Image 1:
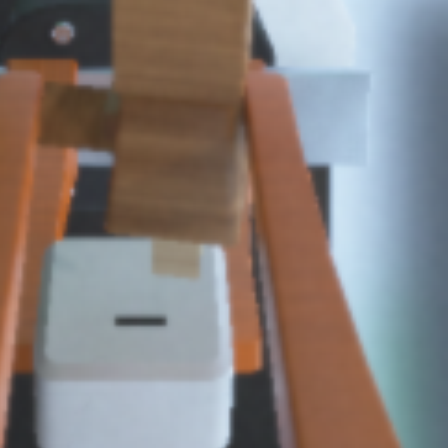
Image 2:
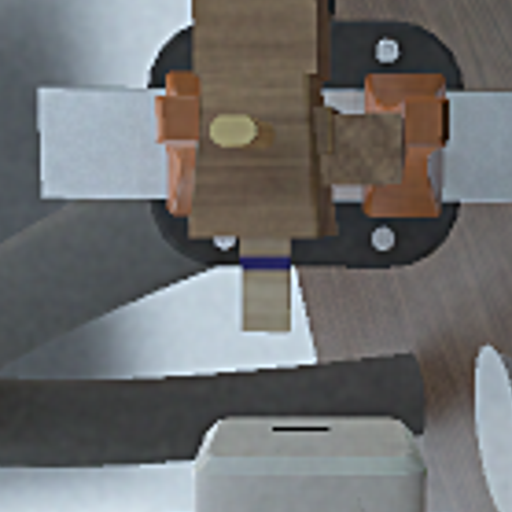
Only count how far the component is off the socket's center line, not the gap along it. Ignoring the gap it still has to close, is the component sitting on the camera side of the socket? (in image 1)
Yes
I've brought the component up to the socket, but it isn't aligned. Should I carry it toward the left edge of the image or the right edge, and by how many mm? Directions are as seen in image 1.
The left edge, 4.4 mm
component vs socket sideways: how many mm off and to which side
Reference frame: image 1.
4.4 mm, right
